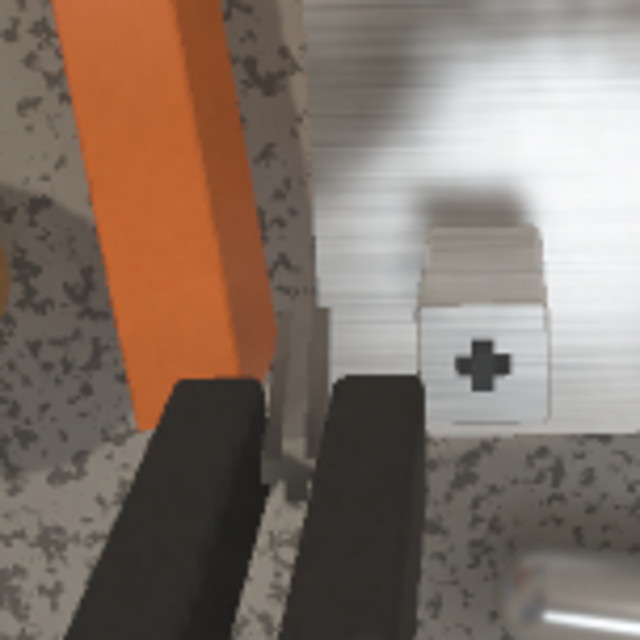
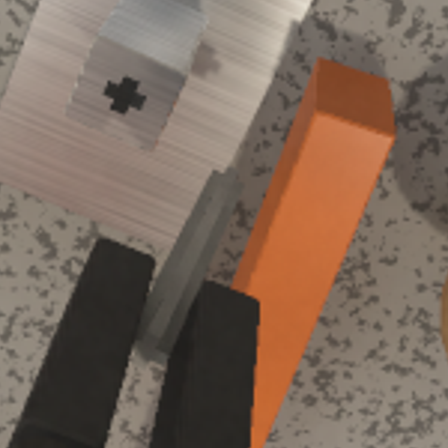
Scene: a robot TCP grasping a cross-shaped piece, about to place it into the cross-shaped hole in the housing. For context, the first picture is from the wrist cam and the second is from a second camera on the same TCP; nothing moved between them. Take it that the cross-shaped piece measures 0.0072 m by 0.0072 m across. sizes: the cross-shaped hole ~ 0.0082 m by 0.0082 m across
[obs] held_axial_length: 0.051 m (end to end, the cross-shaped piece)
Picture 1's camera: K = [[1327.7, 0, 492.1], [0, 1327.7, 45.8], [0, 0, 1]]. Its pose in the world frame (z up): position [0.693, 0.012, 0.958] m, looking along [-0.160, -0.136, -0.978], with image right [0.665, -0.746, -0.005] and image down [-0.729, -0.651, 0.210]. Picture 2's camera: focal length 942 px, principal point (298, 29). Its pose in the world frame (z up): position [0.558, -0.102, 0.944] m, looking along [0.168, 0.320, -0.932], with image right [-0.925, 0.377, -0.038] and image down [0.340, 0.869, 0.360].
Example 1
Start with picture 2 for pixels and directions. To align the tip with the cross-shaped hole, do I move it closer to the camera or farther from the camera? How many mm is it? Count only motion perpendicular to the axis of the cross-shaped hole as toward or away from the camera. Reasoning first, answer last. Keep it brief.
Picture 2: tip at (226, 181), cross-shaped hole at (124, 95)
Picture 1: tip at (305, 317), cross-shaped hole at (483, 365)
Let g be the gap along the axis, d the offset away from picture 2's camera, and s the offset to the right in picture 2
s ≈ 24.8 mm
In picture 2 it looks 6.8 mm out along the axis: 0.47 g + 0.87 d - 0.12 s = 6.8
In picture 1 it looks -6.2 mm out along the axis: 0.43 g - 0.89 d + 0.13 s = -6.2
Solving: g = 0.6 mm, d = 10.9 mm
Answer: closer, 10.9 mm
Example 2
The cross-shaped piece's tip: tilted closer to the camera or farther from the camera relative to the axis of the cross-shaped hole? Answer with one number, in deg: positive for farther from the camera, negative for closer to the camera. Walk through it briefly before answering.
If it were straight, the cross-shaped piece would be seen about 31° from end-on
It's seen about 34° from end-on
Its rear end leans 34 - 31 = 3° farther from the camera, so its tip points closer to the camera
Answer: -3
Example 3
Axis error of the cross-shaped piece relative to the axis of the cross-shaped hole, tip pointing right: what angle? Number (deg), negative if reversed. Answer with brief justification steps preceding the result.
Tip at (226, 181)
50 mm back along its center line: (146, 348)
If it were straight, that would be at (191, 346)
The difference has a component of 41.4 px left
At about 6.46 px/mm, that's 41.4 / 6.46 = 6.4 mm
Its rear end leans asin(6.4 / 50) = 7° that way, so its tip points right
Answer: 7
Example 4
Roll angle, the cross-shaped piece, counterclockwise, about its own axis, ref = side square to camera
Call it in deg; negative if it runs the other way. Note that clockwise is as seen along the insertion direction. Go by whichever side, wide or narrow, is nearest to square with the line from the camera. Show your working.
Across its tip, its midline runs from (211, 173) to (242, 189)
Square to the camera, that would run from (210, 173) to (242, 188)
So it's rolled about 1° clockwise
Answer: -1
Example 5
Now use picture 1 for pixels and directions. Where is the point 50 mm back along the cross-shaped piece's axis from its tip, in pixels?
(294, 468)
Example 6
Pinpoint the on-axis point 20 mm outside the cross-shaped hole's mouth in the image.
(481, 432)
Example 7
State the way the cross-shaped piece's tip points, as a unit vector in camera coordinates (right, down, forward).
[-0.11, -0.13, 0.98]
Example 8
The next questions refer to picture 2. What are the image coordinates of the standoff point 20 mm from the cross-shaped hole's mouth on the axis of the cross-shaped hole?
(101, 143)
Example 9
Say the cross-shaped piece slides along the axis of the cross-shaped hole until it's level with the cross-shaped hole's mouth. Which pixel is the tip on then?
(227, 179)
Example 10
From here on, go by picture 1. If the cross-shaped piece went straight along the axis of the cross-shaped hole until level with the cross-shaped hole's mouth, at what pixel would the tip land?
(306, 315)
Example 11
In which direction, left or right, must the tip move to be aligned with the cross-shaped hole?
right
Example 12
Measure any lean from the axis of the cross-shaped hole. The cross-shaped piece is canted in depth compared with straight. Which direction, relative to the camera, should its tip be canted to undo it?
Toward the camera
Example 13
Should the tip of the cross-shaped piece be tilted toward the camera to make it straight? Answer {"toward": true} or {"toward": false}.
{"toward": true}
